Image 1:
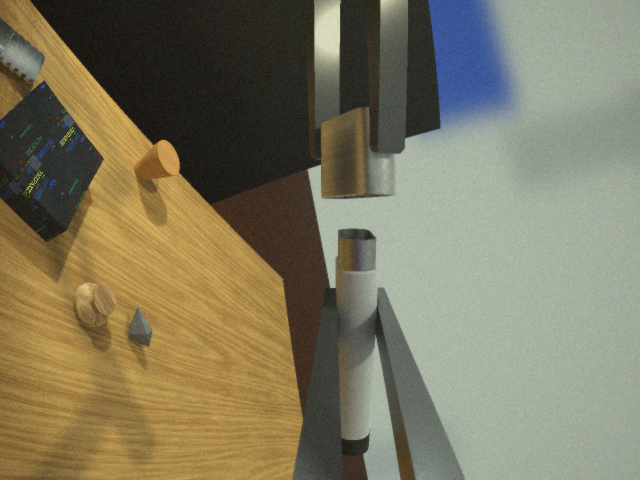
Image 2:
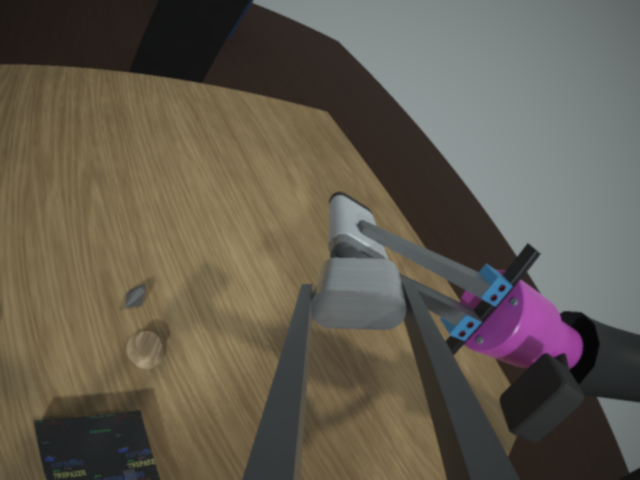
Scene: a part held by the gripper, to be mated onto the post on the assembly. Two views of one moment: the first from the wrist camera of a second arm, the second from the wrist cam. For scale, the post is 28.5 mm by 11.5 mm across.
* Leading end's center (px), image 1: [356, 196]
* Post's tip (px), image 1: [355, 233]
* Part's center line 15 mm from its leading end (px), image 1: [355, 153]
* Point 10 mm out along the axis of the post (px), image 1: [356, 204]
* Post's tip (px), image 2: [360, 264]
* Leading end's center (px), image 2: [358, 275]
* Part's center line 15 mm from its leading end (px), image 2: [358, 293]
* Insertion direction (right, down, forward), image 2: [0.01, -0.40, 0.92]
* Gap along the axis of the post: 12.4 mm
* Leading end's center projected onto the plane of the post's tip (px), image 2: [356, 261]
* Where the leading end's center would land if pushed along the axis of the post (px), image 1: [356, 232]
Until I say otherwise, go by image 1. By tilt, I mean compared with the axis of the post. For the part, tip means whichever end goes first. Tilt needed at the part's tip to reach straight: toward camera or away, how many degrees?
Away, 5°
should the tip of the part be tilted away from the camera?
yes
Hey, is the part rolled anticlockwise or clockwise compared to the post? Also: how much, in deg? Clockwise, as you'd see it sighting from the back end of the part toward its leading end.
Anticlockwise, 32°
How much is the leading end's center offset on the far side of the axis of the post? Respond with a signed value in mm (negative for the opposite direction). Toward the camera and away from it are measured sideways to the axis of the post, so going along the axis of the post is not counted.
2.2
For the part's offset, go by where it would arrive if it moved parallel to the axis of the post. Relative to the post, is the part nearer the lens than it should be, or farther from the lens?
Farther
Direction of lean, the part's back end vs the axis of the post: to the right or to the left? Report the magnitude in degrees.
Left, 1°
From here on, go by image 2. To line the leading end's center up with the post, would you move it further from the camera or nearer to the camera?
Further
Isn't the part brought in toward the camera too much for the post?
Yes
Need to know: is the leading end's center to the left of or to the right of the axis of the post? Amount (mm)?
Left, 1.4 mm
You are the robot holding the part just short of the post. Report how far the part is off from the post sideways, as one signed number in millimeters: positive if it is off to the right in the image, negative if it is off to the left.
-1.4 mm
